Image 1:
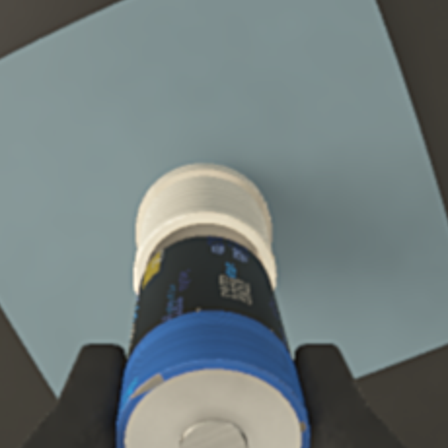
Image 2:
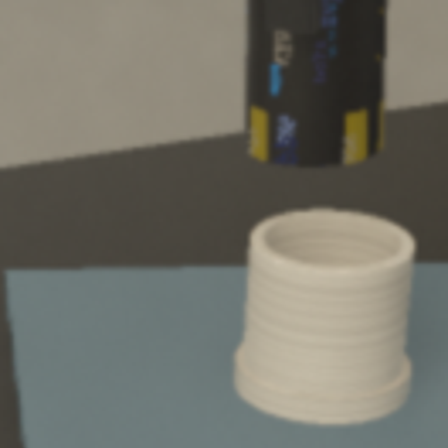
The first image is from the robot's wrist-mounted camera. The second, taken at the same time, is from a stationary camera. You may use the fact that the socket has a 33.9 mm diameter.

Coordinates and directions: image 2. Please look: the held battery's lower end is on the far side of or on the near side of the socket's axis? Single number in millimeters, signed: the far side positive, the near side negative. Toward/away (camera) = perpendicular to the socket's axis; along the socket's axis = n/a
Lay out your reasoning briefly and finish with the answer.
Image 2: tip at (313, 145), socket at (332, 239)
Image 1: tip at (205, 298), socket at (205, 279)
Let g be the gap along the axis, d the offset away from image 2's camera, and s the offset to the right in image 2
s ≈ -6.2 mm
In image 2 it looks 22.5 mm out along the axis: 0.93 g + 0.38 d = 22.5
In image 1 it looks 0.0 mm across the axis (right is positive): 0.98 d + 0.18 s = 0.0
Solving: g = 23.7 mm, d = 1.1 mm
So: +1.1
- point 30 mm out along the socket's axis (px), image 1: (206, 333)
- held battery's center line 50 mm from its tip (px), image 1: (211, 410)
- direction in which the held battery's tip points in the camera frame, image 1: [-0.01, -0.40, 0.92]
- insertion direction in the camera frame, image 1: [0.00, -0.45, 0.89]
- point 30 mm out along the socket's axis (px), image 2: (341, 124)
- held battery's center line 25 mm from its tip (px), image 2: (315, 46)
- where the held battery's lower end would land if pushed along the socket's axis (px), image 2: (306, 236)
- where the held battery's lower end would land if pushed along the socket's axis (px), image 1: (204, 258)

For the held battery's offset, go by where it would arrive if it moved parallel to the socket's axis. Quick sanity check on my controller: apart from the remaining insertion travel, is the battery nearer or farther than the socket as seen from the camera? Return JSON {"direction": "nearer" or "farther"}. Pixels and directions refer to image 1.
{"direction": "nearer"}
